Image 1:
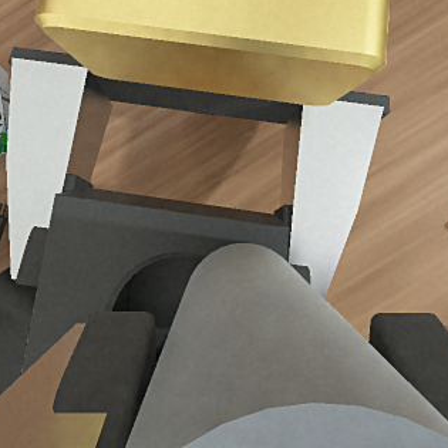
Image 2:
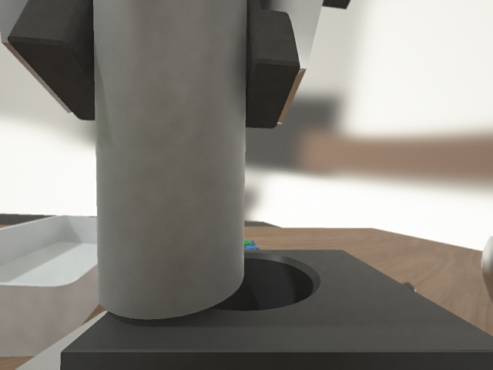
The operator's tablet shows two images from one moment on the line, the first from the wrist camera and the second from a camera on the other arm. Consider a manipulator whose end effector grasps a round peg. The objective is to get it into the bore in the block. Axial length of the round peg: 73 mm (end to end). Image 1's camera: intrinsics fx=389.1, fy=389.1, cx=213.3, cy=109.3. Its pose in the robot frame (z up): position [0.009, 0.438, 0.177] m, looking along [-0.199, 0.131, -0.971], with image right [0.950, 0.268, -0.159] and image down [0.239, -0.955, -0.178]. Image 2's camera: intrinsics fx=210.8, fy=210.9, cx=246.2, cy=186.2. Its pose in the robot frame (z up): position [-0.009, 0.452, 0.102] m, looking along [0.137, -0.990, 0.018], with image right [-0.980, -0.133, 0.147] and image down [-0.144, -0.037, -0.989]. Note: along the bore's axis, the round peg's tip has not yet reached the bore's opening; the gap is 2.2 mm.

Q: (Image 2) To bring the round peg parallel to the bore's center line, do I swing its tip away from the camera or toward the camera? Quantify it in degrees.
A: toward, 4°
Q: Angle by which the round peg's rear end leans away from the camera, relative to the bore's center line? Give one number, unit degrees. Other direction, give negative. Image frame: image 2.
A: -4
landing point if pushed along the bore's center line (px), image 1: (244, 304)
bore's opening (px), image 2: (245, 271)
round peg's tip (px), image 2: (177, 275)
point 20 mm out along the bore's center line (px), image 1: (166, 380)
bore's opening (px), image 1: (178, 333)
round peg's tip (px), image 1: (244, 307)
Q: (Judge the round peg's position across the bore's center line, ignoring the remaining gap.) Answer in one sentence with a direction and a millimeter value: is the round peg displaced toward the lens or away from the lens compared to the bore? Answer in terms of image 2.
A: It is displaced 6.2 mm toward the lens.
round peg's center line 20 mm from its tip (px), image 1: (251, 339)
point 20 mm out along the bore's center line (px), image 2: (245, 192)
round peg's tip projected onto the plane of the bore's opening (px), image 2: (177, 286)
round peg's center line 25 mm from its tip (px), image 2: (177, 158)
